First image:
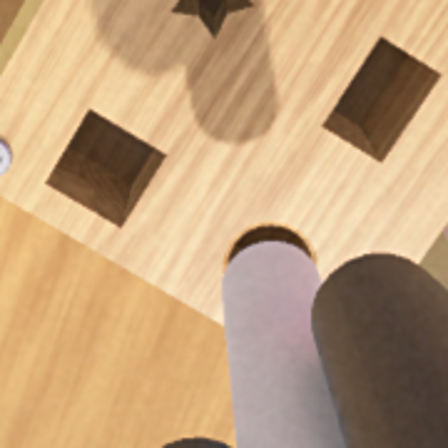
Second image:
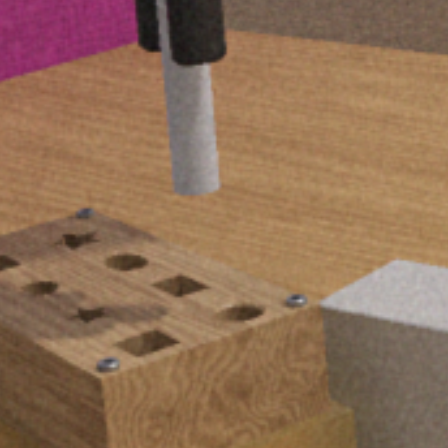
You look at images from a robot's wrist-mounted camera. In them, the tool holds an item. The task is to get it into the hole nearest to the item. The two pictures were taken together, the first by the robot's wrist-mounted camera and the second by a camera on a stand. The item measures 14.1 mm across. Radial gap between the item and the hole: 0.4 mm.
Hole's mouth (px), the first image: [270, 267]
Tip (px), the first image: [271, 289]
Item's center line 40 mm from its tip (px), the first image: [297, 407]
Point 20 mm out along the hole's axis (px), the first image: [276, 306]
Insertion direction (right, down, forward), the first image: [0.03, -0.29, 0.96]
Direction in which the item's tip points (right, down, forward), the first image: [0.00, -0.29, 0.96]
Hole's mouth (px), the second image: [238, 312]
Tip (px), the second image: [196, 188]
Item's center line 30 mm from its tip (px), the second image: [188, 92]
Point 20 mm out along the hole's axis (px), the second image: [233, 249]
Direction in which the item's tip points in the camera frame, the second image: [0.08, 0.99, 0.10]
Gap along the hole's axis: 39.2 mm
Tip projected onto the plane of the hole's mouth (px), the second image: [208, 312]
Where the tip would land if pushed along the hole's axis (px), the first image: [260, 214]
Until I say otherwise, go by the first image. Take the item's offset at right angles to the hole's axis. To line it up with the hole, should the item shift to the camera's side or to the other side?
the other side
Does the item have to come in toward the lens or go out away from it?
out
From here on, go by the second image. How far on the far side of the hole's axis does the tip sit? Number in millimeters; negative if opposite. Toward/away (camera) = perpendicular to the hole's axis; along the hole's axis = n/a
+2.5
